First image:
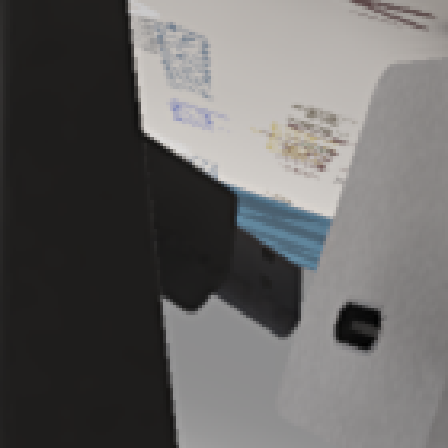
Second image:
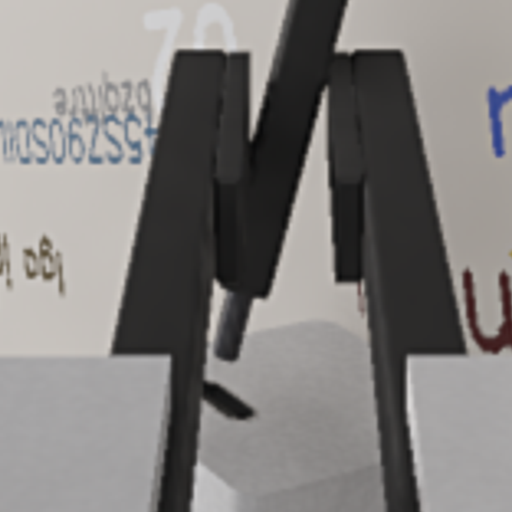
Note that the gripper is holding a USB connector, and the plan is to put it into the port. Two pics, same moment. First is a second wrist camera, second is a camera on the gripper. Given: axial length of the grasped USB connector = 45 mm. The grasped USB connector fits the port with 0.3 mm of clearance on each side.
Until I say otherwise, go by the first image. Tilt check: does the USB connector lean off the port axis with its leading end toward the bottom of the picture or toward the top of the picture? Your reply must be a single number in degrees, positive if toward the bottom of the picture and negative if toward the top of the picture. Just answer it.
+13

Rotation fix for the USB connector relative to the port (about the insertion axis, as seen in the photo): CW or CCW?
CCW

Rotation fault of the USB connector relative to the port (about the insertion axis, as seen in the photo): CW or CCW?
CW
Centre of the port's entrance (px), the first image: (357, 326)
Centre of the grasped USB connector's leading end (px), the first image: (293, 303)
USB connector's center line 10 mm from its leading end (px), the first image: (184, 232)
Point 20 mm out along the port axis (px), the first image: (112, 240)
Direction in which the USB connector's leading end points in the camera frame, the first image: [0.83, 0.55, 0.08]
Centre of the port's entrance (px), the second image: (222, 400)
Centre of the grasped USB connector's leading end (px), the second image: (225, 349)
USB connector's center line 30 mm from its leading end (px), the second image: (303, 52)
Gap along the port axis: 5.2 mm
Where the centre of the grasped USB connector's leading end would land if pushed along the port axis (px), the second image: (221, 400)
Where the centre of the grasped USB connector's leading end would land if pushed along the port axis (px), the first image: (357, 326)

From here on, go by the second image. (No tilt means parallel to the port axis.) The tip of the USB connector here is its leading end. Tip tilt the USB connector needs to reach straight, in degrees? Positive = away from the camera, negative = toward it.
+8°

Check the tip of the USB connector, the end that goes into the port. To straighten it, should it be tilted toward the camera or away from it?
Away from it
